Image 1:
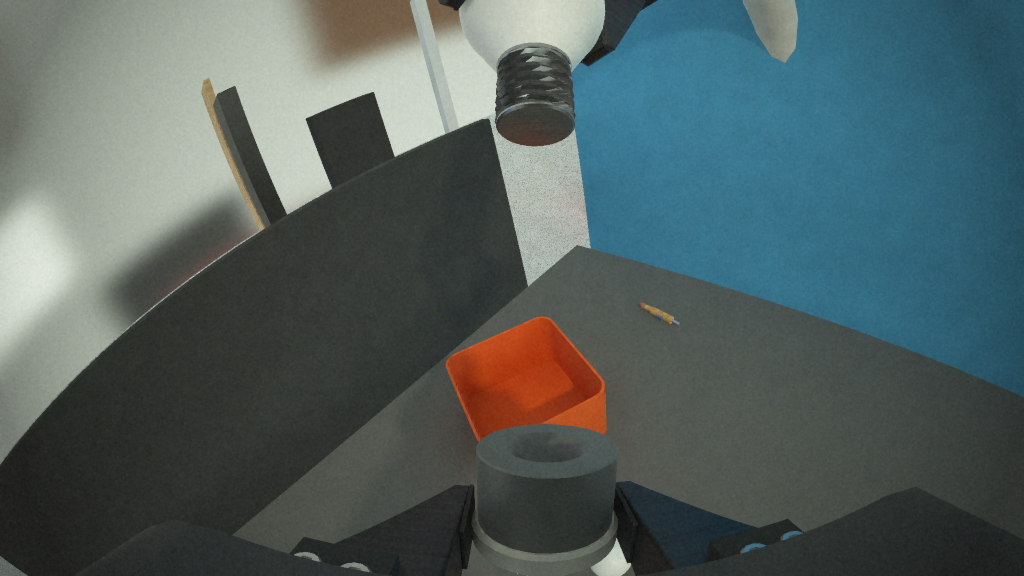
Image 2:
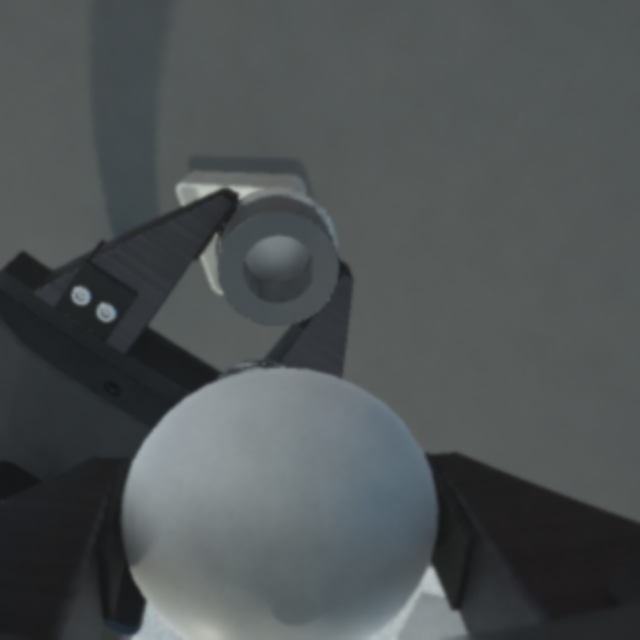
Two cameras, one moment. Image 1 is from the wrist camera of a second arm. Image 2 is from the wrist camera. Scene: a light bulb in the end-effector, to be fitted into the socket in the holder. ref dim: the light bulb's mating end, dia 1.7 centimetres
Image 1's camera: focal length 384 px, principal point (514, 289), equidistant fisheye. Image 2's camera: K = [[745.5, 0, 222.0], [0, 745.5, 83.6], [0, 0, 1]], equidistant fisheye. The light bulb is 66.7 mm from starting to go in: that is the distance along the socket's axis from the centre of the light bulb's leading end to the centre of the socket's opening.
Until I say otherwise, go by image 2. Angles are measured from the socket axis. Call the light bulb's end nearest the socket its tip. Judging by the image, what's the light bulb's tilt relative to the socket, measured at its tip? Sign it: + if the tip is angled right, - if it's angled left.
-5°
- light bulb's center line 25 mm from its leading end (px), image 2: (269, 468)
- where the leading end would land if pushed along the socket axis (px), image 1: (534, 456)
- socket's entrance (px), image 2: (278, 270)
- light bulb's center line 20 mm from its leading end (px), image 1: (533, 58)
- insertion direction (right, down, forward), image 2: [0.04, -0.06, 1.00]
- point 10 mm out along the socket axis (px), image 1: (548, 402)

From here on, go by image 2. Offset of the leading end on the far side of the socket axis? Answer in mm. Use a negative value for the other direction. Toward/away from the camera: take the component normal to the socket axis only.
2.6

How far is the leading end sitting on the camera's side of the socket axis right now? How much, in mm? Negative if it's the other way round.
-2.6
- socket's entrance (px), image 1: (547, 445)
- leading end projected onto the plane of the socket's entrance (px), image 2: (256, 281)
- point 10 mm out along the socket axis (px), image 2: (279, 282)

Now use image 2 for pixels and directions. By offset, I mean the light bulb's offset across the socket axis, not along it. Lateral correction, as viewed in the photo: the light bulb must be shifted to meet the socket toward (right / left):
Right

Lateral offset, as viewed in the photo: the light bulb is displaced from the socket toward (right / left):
Left
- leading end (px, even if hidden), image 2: (256, 404)

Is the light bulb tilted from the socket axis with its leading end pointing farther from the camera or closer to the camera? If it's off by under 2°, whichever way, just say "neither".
farther
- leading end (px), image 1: (535, 127)

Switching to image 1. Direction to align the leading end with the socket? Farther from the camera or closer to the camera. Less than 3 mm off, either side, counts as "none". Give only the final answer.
farther

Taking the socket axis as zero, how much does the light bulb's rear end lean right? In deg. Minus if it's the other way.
-1

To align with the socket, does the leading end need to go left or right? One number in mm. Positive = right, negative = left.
2.6
